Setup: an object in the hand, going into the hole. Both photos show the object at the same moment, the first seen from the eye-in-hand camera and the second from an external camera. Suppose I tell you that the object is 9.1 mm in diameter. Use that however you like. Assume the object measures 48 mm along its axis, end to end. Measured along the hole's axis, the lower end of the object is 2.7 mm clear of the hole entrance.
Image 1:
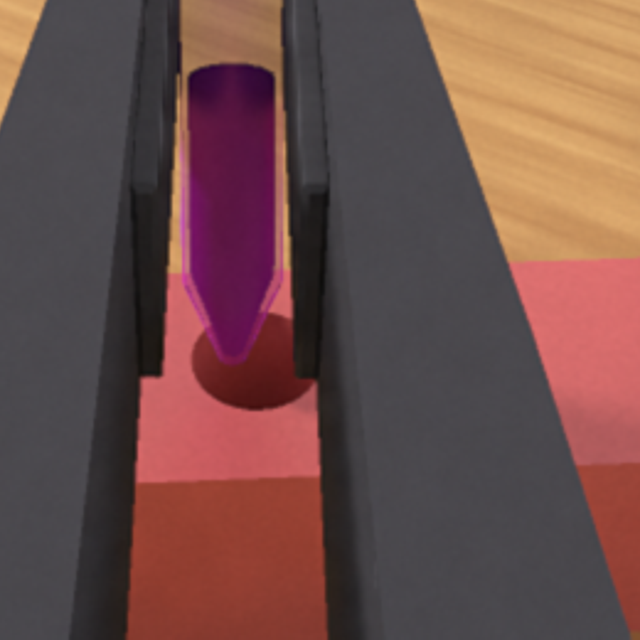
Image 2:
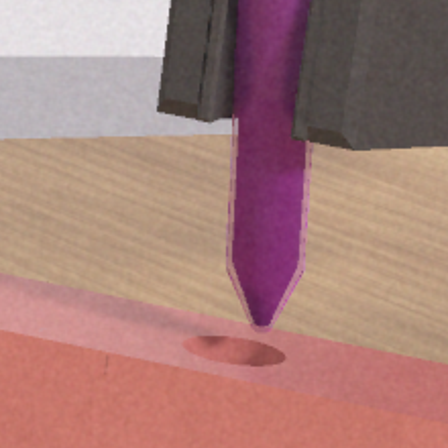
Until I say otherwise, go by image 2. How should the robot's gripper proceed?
Tilt the object's upper end 4° to the right and 17° further from the camera, pivoting on its tip. Move the object 0.28 cm to the left and 0.16 cm nearer to the camera. Then guide it straight in.
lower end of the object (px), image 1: (232, 358)
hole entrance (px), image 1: (255, 359)
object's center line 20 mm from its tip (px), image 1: (231, 157)
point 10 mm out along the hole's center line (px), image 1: (257, 282)
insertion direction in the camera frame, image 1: [-0.01, 0.83, 0.56]
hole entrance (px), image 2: (234, 350)
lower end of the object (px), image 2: (261, 328)
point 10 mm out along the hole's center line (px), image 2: (245, 267)
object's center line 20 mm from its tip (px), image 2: (270, 174)
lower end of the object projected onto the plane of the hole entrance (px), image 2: (258, 350)
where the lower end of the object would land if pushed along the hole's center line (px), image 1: (232, 378)
